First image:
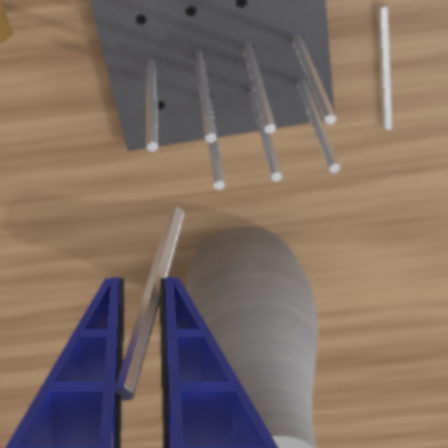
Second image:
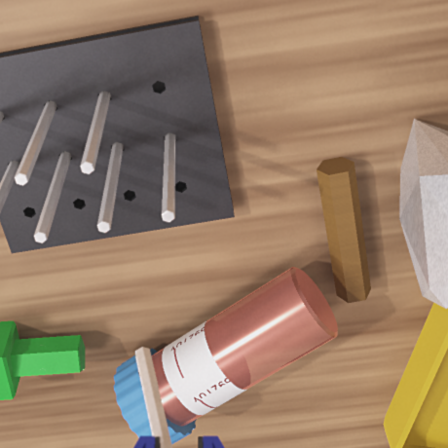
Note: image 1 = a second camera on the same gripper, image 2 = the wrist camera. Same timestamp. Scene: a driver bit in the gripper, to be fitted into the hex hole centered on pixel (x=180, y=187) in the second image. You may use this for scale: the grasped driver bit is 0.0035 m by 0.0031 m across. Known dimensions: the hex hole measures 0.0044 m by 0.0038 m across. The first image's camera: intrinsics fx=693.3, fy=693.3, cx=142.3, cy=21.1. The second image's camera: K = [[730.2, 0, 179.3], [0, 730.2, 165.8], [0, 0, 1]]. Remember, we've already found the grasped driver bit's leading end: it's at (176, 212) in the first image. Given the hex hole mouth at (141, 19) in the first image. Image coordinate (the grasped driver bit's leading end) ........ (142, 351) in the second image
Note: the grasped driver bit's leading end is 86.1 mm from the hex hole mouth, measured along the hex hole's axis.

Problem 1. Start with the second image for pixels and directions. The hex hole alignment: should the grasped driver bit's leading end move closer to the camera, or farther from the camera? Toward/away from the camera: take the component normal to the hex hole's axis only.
Farther
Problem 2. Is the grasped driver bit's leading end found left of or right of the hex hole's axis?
Left
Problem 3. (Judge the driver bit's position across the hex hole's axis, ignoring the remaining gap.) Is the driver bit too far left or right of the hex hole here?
left
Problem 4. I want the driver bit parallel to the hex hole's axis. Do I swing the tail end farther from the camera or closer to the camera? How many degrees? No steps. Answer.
Closer, 7 degrees
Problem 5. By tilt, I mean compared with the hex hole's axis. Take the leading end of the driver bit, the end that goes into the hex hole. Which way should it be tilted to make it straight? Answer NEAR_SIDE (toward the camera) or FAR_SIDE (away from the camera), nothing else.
FAR_SIDE
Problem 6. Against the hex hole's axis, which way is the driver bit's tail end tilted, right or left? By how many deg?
Right, 12 degrees
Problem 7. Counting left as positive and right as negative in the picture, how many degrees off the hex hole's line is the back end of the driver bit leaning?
-12°
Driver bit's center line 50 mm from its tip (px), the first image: (126, 386)
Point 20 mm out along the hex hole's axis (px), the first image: (140, 48)
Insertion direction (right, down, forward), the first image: [0.00, -0.45, 0.89]
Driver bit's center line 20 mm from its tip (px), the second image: (159, 429)
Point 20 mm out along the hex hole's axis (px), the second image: (180, 219)
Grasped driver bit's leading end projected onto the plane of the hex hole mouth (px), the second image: (154, 168)
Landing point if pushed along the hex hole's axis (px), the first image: (165, 36)
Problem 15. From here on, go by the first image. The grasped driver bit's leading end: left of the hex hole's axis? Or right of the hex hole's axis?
Right
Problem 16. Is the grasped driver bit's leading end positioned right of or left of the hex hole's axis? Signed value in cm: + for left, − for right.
-0.83
